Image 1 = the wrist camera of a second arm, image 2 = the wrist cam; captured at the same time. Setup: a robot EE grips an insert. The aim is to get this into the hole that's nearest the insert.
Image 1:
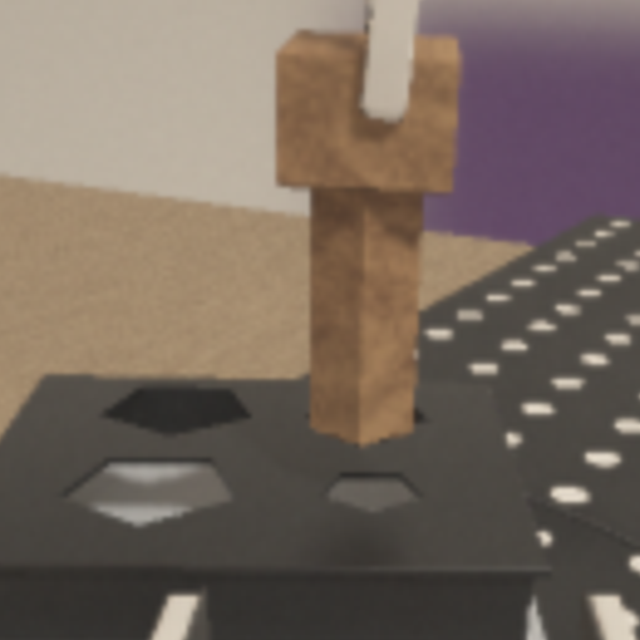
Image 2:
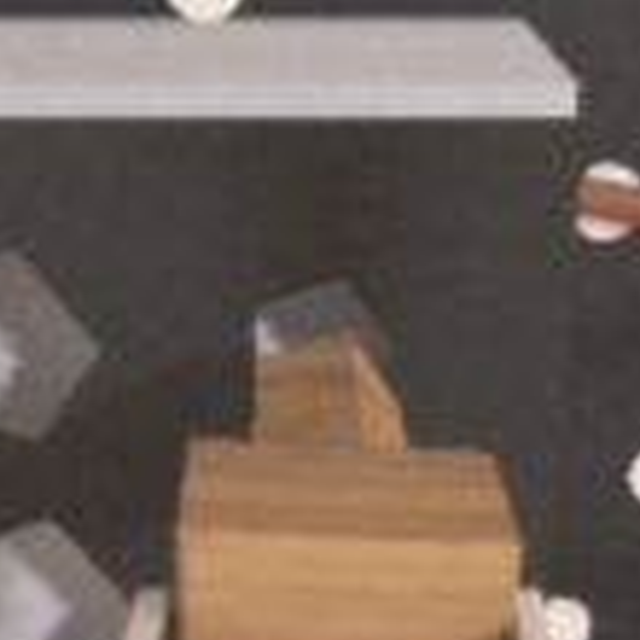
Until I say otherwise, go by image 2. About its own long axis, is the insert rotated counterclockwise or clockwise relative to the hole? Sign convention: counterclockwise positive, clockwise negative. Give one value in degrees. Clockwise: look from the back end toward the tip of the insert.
-4
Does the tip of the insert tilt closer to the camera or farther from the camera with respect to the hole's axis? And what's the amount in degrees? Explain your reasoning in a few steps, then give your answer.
Tip at [319, 401]
50 mm back along its center line: [329, 544]
If it were straight, that would be at [314, 545]
The difference has a component of 1.4 px closer to the camera
At about 6.84 px/mm, that's 1.4 / 6.84 = 0.2 mm
Its back end leans asin(0.2 / 50) = 0° that way
So: 0°
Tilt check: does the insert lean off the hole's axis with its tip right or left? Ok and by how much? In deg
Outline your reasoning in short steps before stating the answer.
Tip at [319, 401]
50 mm back along its center line: [329, 544]
If it were straight, that would be at [314, 545]
The difference has a component of 14.8 px right
At about 7.72 px/mm, that's 14.8 / 7.72 = 1.9 mm
Its back end leans asin(1.9 / 50) = 2° that way, so its tip points left
So: 2° left
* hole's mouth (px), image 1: [371, 489]
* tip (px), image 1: [361, 427]
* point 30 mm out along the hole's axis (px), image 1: [374, 370]
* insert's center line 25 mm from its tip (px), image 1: [364, 325]
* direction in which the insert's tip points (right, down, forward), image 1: [-0.04, 0.86, 0.50]
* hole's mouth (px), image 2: [319, 350]
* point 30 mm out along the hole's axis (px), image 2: [316, 418]
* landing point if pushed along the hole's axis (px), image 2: [320, 366]
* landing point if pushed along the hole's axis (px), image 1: [360, 489]
